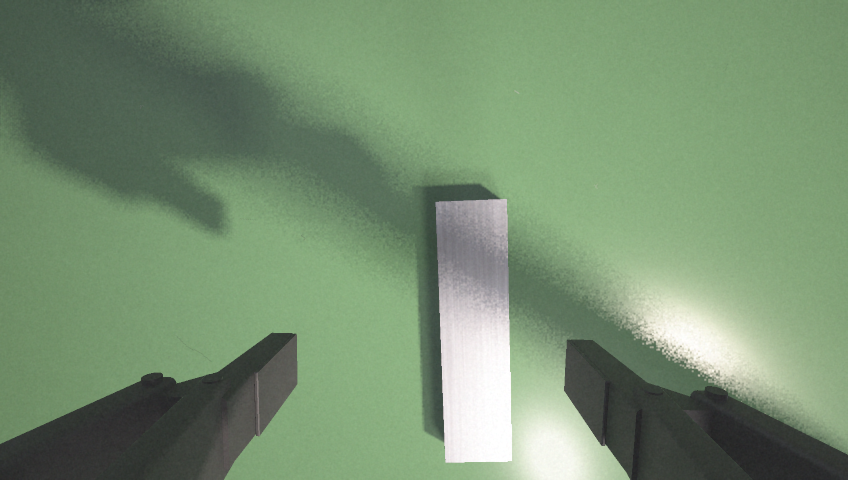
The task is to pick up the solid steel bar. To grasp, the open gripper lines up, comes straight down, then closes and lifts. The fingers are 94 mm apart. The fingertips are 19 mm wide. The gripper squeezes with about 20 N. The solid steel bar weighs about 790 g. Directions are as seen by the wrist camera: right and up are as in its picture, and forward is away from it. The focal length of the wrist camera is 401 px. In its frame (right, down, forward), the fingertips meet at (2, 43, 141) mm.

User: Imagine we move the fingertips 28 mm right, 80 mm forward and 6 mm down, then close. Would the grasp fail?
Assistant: No.

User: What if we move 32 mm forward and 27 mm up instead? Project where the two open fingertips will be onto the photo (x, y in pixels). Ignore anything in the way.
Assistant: (320, 275) and (539, 280)

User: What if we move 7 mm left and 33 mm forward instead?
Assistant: (305, 337) and (522, 342)

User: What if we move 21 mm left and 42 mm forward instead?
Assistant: (280, 331) and (486, 336)
